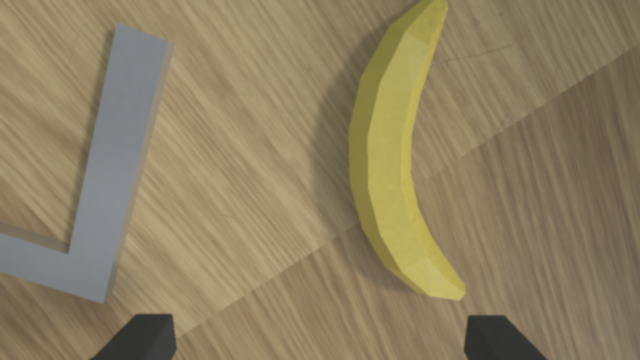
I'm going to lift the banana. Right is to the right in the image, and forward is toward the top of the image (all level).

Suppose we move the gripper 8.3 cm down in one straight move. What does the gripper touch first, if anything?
Nothing
